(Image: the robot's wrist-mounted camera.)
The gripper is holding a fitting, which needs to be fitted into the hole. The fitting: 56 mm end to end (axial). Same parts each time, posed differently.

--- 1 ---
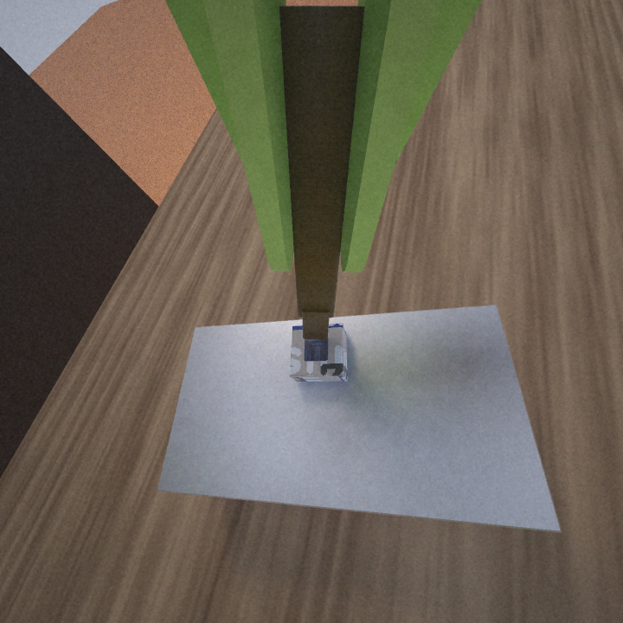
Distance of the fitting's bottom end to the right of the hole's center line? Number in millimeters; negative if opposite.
1
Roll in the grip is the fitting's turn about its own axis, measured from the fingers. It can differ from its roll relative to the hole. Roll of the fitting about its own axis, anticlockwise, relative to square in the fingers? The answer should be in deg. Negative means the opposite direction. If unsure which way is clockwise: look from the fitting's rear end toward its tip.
0
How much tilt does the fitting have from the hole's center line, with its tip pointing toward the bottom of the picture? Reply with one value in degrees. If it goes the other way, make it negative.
15
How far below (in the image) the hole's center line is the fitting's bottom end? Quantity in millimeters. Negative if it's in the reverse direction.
-3
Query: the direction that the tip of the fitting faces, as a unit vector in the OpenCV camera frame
[0.00, 0.65, 0.76]

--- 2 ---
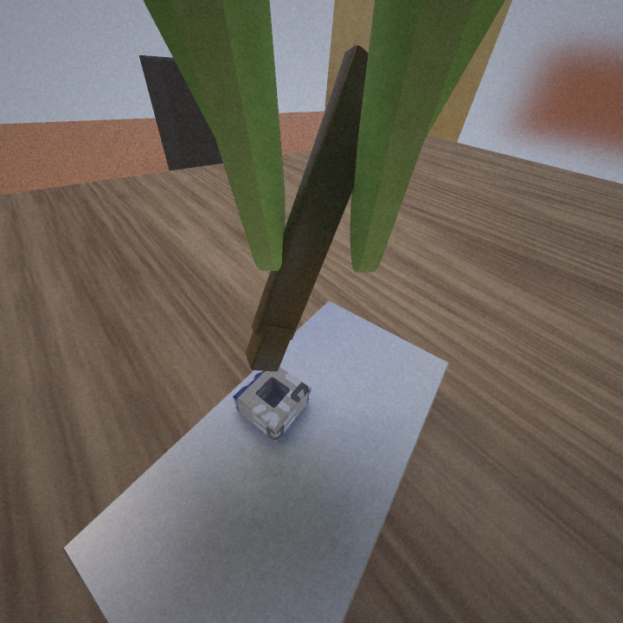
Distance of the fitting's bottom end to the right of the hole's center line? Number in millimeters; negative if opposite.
-2
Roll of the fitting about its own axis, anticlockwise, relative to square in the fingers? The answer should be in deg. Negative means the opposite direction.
26
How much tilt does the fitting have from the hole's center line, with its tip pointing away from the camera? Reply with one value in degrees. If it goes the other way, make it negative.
-20
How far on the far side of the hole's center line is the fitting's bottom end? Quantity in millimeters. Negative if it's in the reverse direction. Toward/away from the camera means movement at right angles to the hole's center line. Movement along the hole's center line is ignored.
-2
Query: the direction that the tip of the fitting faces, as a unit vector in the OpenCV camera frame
[-0.36, 0.88, 0.31]

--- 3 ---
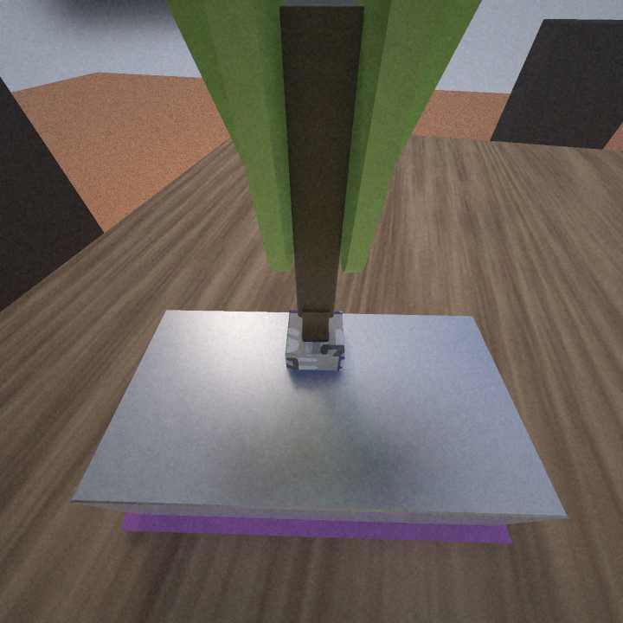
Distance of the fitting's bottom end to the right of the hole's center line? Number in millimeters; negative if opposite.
0
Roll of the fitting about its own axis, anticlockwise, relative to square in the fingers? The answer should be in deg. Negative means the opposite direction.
0
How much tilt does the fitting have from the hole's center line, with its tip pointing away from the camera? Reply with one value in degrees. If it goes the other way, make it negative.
0
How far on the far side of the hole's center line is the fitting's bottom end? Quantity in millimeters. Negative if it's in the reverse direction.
0
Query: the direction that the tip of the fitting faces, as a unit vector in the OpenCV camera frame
[0.00, 0.65, 0.76]

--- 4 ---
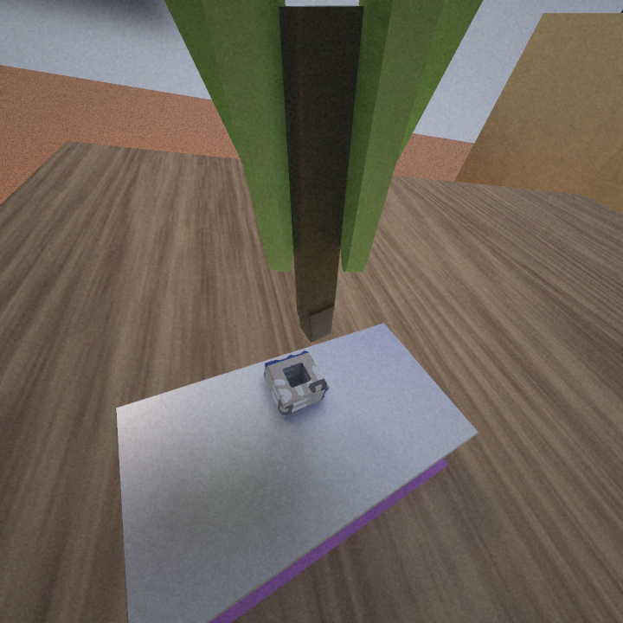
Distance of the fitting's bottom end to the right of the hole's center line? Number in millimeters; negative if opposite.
2
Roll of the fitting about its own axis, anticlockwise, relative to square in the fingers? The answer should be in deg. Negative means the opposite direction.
31
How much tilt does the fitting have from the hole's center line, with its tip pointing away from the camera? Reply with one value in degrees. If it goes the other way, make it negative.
6
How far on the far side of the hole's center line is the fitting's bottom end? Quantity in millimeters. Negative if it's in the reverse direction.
3
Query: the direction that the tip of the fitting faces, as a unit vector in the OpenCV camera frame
[0.00, 0.65, 0.76]

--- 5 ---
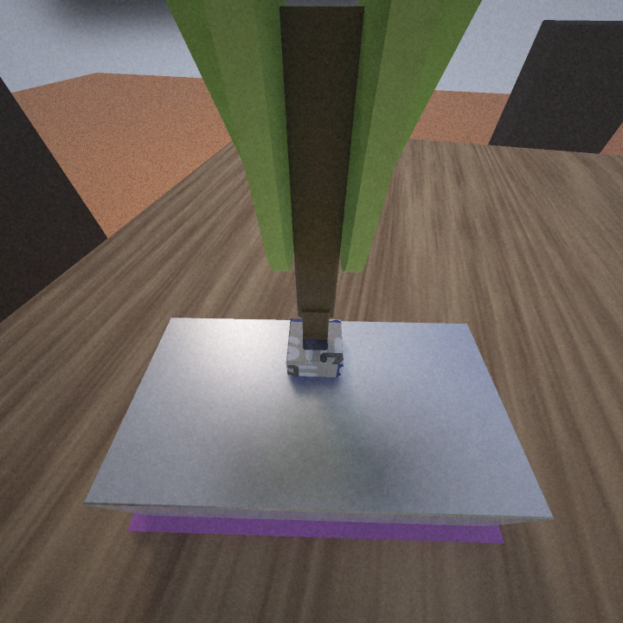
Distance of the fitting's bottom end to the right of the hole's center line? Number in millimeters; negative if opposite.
0
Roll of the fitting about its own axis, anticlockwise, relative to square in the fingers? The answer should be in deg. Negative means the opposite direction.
0
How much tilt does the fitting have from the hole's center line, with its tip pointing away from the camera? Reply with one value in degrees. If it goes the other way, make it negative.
0
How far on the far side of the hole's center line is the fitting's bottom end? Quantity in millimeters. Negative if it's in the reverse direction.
0
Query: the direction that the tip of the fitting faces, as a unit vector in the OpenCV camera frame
[0.00, 0.65, 0.76]
